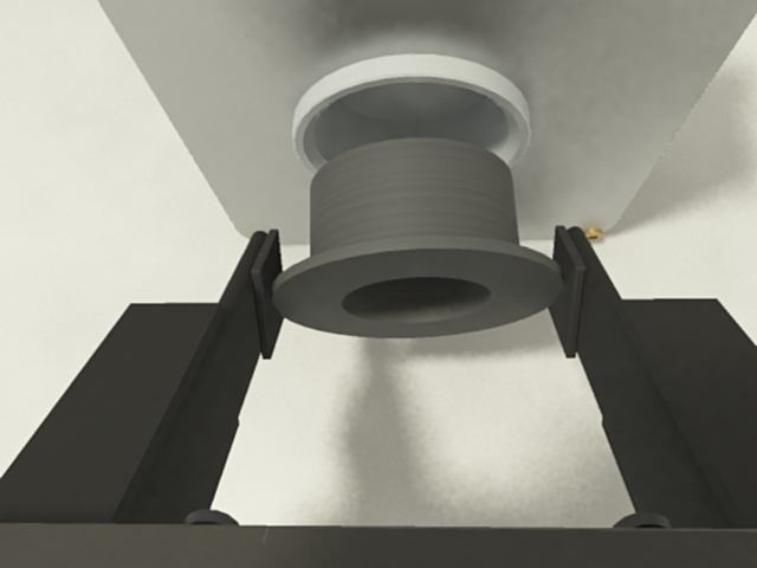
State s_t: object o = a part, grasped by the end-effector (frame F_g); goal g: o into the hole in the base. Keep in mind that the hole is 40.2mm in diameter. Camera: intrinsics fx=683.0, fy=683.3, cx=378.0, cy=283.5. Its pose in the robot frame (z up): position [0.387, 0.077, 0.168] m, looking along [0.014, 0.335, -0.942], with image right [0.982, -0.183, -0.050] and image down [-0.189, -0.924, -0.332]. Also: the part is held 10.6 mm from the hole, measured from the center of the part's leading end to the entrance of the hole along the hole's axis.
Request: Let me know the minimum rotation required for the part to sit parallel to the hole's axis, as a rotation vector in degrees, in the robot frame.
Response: [0, 0, -2]
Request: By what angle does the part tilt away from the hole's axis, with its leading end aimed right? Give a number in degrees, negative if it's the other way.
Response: -2
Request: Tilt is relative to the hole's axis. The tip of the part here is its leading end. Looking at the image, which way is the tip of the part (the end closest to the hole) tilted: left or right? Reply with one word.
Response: left
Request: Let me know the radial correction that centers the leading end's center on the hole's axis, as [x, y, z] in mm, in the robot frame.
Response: [0.2, 0.0, -1.4]
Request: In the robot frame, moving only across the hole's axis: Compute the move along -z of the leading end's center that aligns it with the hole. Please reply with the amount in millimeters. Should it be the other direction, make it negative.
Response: 1.4
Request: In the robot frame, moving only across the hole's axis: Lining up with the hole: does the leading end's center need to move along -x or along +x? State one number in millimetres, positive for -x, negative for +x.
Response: -0.2
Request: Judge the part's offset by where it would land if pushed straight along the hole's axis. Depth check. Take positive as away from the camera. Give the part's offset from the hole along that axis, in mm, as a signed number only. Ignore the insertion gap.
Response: -1.4
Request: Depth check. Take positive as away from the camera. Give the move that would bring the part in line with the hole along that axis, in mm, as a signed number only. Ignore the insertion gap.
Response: +1.4
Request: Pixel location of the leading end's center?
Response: (410, 190)
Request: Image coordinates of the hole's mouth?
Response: (410, 147)
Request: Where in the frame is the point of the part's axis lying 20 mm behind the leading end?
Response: (415, 286)
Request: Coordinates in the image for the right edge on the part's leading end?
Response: (511, 185)
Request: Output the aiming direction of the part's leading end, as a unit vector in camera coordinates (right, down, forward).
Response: [-0.03, -0.94, 0.33]
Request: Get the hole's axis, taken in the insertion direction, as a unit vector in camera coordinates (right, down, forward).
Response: [0.00, -0.94, 0.33]
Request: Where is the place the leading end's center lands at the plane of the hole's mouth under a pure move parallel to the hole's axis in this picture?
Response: (409, 144)
